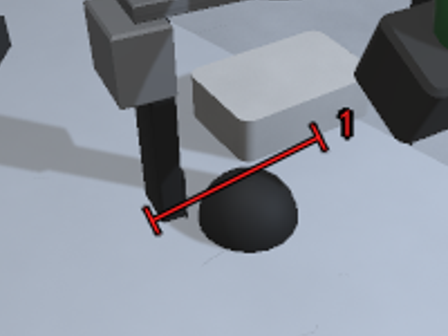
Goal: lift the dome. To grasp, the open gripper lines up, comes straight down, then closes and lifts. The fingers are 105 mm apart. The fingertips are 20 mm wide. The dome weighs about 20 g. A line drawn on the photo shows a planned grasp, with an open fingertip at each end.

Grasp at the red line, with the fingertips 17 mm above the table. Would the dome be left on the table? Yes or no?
Yes
